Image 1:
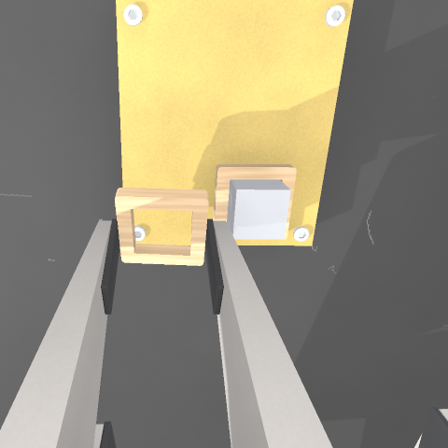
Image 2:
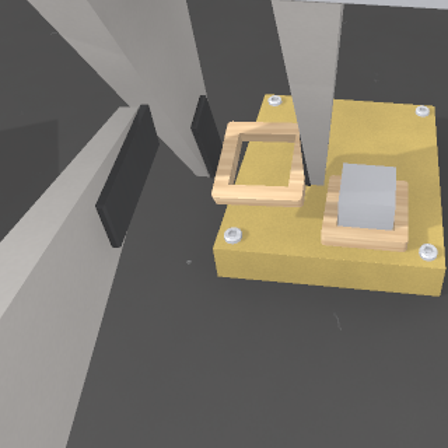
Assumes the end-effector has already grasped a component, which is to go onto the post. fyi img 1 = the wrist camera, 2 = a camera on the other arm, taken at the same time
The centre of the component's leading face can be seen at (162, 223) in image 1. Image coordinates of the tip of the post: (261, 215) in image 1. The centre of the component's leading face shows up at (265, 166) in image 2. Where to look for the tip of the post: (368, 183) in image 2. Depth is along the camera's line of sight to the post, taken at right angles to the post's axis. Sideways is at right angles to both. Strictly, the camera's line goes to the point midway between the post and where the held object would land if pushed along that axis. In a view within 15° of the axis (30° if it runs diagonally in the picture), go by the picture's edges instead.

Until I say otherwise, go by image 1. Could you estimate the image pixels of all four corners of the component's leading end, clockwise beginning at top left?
(116, 186), (208, 189), (203, 255), (123, 252)
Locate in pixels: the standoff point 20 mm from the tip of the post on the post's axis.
(277, 238)
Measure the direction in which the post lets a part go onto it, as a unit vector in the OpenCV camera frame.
[0.00, -0.37, 0.93]
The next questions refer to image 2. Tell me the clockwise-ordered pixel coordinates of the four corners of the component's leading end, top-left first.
(231, 129), (313, 131), (303, 208), (214, 204)
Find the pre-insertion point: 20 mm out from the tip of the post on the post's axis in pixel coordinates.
(371, 138)
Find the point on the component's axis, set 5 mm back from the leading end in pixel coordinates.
(262, 159)
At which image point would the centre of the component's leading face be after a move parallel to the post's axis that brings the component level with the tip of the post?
(266, 178)
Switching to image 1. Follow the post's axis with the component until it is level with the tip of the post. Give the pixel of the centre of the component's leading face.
(162, 217)
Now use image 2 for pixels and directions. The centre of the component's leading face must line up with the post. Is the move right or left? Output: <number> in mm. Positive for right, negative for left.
+34.0
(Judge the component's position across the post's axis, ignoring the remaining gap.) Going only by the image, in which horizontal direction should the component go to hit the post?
Rightward
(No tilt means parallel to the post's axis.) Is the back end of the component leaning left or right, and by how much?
Left, 6°
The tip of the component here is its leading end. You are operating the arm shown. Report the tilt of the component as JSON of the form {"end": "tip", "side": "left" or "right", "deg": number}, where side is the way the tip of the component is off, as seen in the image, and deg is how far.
{"end": "tip", "side": "right", "deg": 6}
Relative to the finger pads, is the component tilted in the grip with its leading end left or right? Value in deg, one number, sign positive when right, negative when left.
+4
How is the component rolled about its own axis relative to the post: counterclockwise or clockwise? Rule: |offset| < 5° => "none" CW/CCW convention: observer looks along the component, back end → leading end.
none
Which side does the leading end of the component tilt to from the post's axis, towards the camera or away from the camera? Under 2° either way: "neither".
Away
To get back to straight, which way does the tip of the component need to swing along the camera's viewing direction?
Toward the camera
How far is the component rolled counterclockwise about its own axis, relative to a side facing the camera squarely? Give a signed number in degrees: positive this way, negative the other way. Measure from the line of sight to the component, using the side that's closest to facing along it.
-26
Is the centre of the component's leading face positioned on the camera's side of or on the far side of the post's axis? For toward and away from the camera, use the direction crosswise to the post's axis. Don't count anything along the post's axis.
Far side
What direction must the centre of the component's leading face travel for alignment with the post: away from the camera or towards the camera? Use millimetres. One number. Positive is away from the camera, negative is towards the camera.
-3.2
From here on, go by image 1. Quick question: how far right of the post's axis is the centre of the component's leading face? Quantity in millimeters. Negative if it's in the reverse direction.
-32.3
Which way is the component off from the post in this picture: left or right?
left
